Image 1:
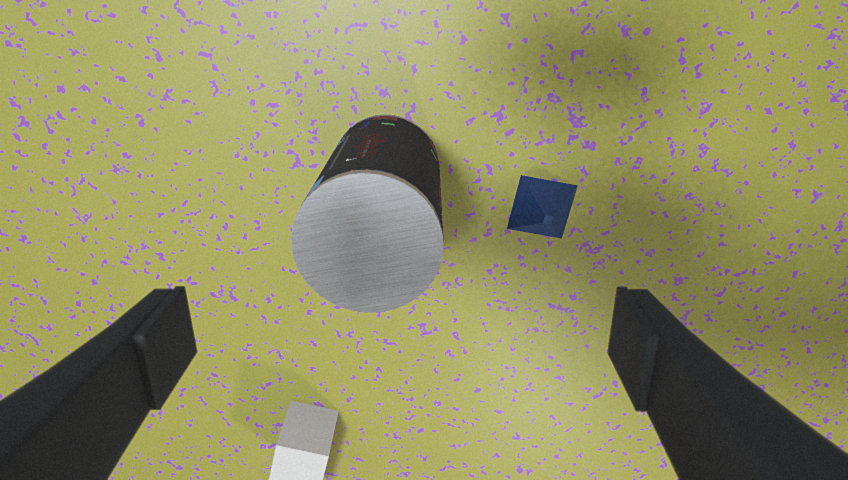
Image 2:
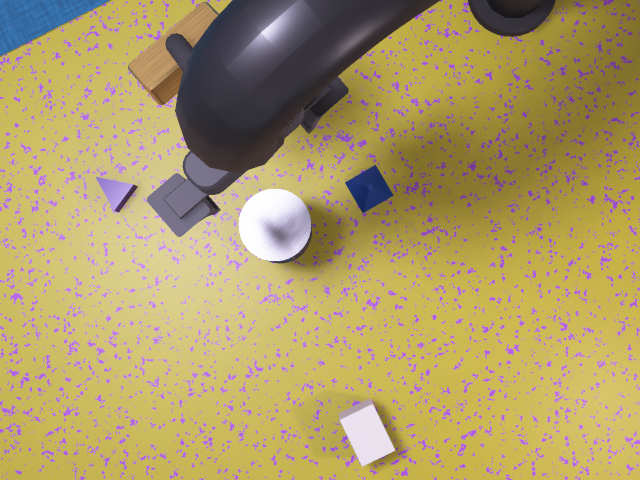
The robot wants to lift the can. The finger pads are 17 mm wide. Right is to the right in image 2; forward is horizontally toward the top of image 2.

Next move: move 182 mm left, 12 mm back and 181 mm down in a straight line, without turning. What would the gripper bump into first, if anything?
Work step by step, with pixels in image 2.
Path of the gripper's tip: (257, 163) to (82, 198)
Height above the table: 242 mm to 61 mm
Nothing is in the way.
Answer: Nothing
